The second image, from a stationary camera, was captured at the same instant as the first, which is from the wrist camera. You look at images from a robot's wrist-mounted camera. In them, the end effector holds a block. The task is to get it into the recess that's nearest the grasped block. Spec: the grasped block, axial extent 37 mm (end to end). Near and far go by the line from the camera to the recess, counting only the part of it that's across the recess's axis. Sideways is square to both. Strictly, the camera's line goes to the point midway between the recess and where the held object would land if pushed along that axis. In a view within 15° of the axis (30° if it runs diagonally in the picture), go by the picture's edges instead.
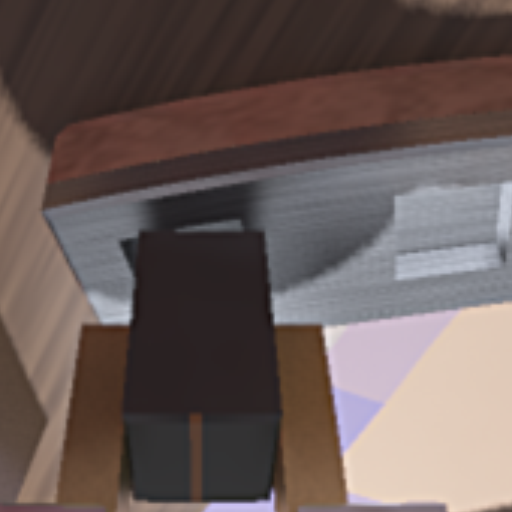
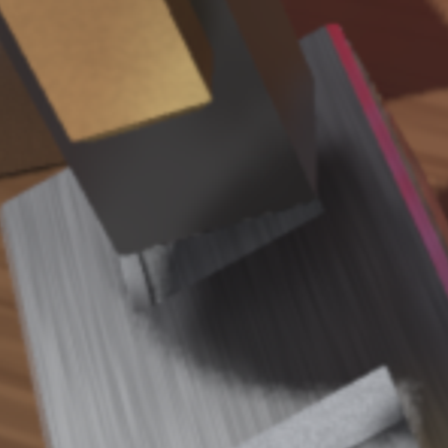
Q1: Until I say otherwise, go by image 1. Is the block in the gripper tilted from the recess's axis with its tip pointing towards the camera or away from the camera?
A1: Away
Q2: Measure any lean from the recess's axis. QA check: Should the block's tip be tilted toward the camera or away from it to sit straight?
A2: The tip should be tilted 6.6° toward the camera.
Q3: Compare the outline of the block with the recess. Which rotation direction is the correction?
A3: Counterclockwise
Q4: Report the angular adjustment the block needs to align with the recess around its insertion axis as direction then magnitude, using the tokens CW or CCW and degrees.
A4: CCW 12.4
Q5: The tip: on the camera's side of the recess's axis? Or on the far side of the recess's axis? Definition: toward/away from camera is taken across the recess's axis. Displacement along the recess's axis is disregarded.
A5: Camera's side
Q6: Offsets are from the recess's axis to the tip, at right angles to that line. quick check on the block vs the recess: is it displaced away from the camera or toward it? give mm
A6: toward the camera, 3.7 mm
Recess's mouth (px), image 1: (192, 271)
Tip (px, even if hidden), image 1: (202, 275)
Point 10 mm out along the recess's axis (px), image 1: (192, 316)
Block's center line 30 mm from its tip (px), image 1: (202, 420)
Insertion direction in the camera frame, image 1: [-0.02, -0.82, 0.56]
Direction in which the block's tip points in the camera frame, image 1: [0.00, -0.76, 0.66]
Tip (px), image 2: (222, 170)
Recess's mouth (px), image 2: (210, 206)
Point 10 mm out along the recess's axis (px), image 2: (158, 130)
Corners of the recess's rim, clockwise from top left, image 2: (104, 202), (280, 104), (323, 212), (134, 315)
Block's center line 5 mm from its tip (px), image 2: (201, 129)
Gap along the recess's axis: 4.4 mm
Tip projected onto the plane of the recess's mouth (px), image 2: (244, 203)
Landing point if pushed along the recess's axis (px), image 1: (201, 255)
